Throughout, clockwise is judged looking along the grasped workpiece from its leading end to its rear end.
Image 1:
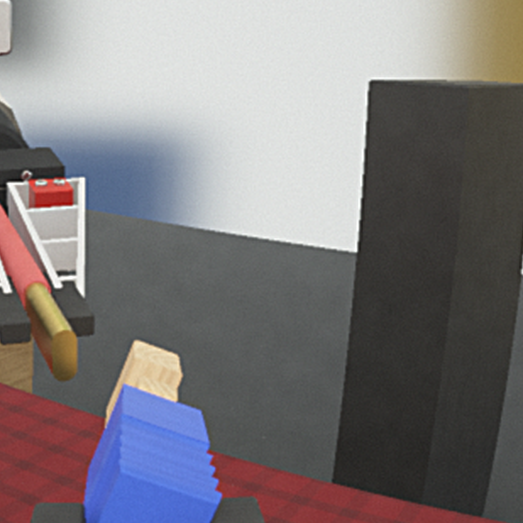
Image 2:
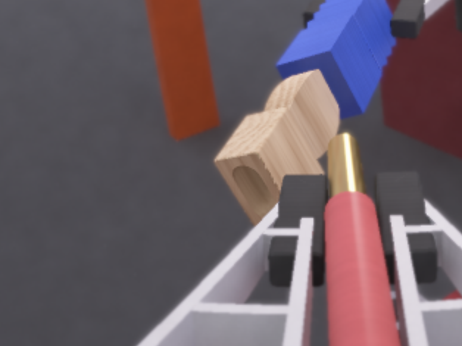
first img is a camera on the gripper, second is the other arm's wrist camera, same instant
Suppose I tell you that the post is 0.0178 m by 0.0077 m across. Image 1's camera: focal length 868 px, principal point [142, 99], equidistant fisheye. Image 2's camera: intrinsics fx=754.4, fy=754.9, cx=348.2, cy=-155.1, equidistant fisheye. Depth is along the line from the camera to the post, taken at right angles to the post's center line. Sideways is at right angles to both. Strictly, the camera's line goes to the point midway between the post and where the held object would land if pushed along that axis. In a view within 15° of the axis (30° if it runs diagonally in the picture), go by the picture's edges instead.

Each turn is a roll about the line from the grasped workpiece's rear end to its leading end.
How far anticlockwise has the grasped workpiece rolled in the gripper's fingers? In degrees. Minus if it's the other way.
23
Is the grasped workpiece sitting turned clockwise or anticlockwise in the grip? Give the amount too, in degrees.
23° anticlockwise
